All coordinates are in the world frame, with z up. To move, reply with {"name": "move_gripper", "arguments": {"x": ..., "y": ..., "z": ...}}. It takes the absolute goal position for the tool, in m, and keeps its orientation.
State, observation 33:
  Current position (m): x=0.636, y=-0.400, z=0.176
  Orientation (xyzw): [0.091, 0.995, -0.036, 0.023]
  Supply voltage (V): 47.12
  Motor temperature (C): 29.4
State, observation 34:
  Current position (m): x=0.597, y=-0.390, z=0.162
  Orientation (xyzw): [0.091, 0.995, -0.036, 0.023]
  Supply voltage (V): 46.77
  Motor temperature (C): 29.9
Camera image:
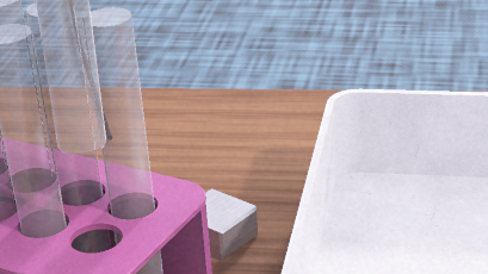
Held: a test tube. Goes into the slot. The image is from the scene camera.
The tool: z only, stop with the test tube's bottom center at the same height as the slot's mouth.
{"name": "move_gripper", "arguments": {"x": 0.597, "y": -0.390, "z": 0.133}}
